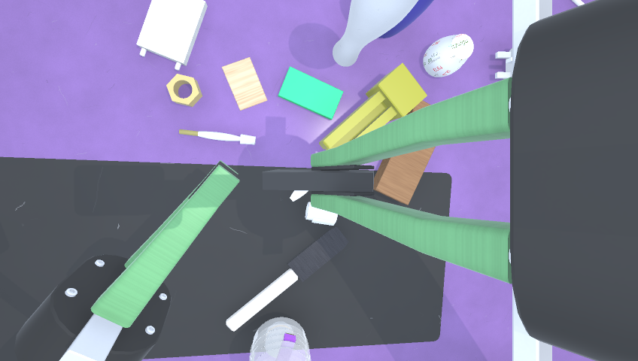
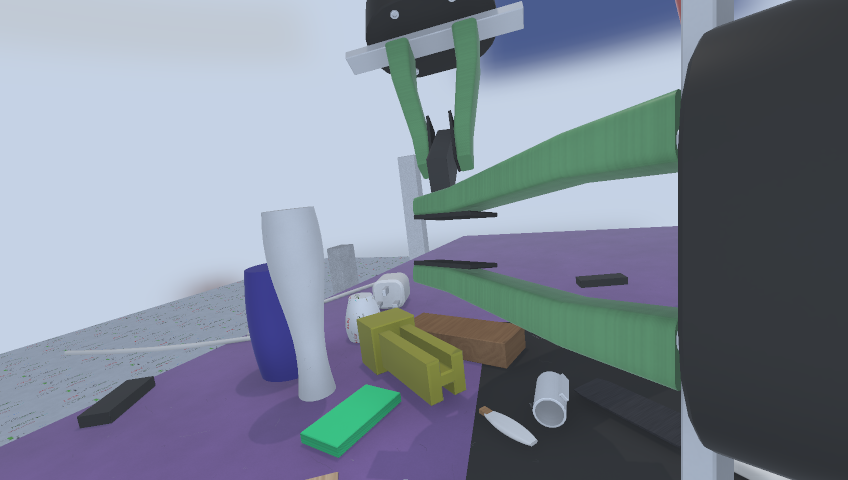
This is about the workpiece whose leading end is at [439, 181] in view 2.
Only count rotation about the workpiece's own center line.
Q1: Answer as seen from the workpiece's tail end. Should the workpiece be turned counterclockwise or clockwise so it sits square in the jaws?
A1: Clockwise
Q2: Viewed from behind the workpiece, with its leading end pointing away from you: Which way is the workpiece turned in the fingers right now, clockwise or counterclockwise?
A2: Counterclockwise
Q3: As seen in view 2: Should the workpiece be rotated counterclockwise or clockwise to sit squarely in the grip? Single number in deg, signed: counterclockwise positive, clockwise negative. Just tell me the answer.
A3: 5
